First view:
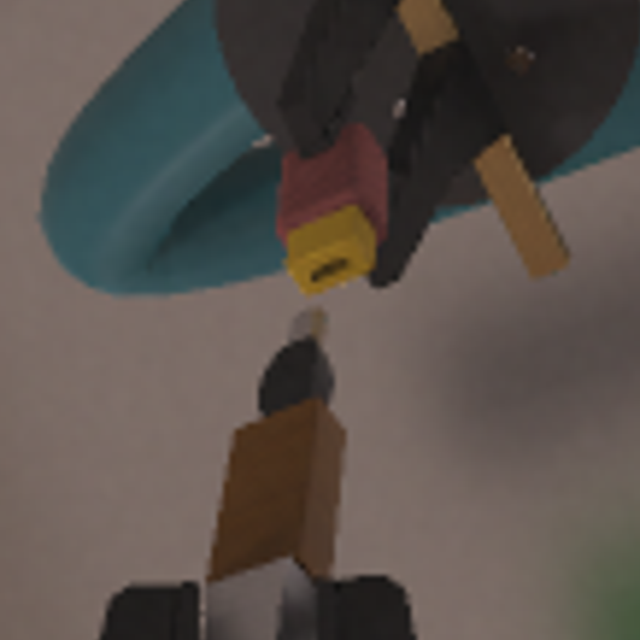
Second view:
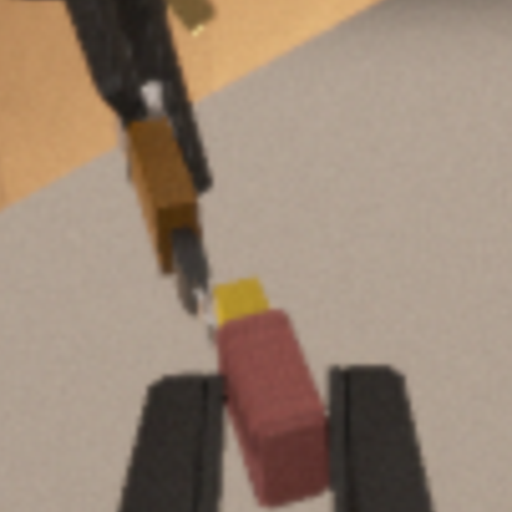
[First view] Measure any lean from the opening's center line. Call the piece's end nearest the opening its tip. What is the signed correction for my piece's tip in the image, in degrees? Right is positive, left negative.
-3°
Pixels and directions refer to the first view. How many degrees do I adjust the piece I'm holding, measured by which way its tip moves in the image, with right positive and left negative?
-3°
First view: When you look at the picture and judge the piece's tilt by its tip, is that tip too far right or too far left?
The tip is too far right.
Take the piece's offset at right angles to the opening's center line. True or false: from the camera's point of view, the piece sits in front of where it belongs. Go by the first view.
False
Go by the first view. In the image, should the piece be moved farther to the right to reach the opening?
Yes
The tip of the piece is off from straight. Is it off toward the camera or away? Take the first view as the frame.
toward
